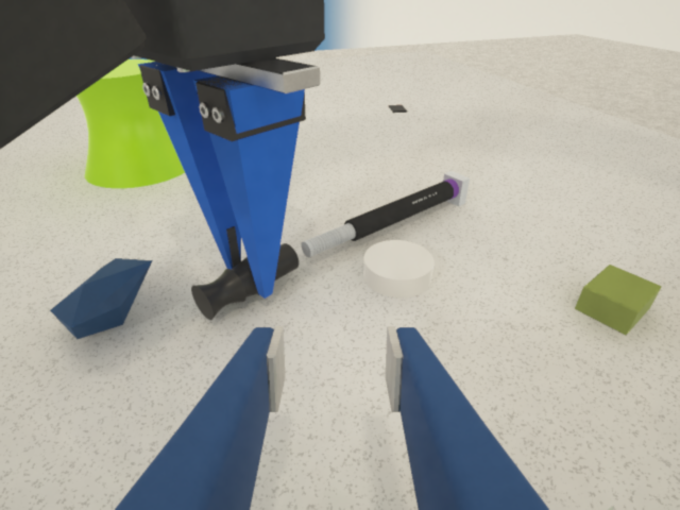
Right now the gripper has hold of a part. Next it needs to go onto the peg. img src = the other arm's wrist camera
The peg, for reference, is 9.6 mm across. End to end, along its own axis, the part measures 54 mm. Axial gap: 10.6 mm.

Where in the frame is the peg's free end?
(306, 249)
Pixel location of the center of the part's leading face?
(289, 256)
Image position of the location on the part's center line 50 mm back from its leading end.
(210, 298)
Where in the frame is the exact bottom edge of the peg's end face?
(309, 257)
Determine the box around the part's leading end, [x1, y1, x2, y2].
[280, 243, 299, 269]
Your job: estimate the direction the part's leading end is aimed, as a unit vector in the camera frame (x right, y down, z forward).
[0.70, -0.41, 0.59]
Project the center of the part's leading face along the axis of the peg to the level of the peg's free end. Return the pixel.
(305, 249)
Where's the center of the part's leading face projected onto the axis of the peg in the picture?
(290, 256)
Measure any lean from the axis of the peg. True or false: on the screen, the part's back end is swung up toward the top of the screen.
False
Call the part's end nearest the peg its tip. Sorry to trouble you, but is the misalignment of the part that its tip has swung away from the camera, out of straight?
Yes
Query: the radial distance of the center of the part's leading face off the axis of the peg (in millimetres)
0 mm
